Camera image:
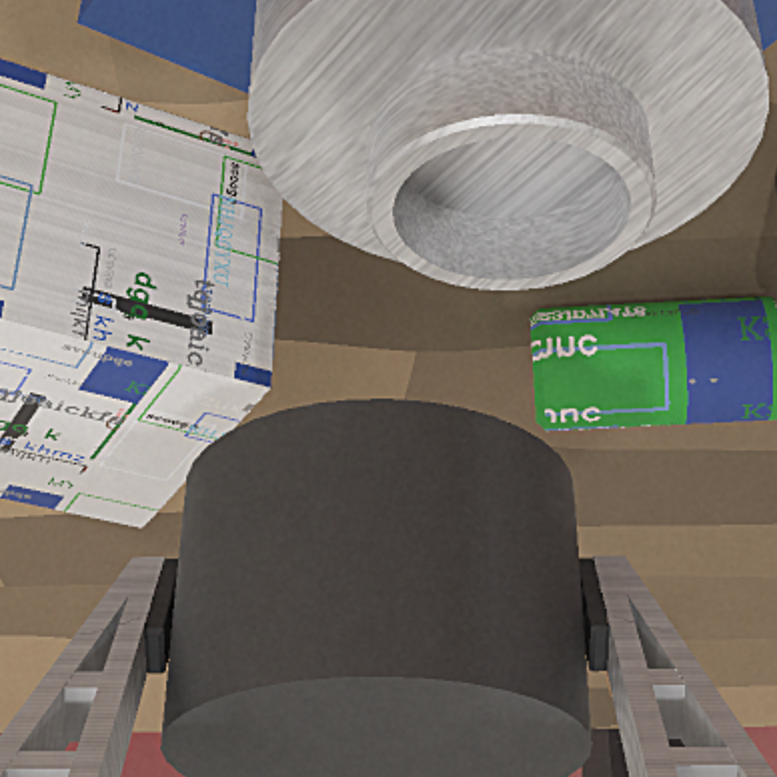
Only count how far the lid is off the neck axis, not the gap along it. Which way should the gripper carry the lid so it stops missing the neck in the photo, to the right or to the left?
It should carry it to the right.
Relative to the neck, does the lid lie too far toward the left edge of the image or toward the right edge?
It lies too far toward the left edge.
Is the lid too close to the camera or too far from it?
Too close
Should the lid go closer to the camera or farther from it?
Farther
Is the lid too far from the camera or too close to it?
Too close to the camera, by 8 mm.
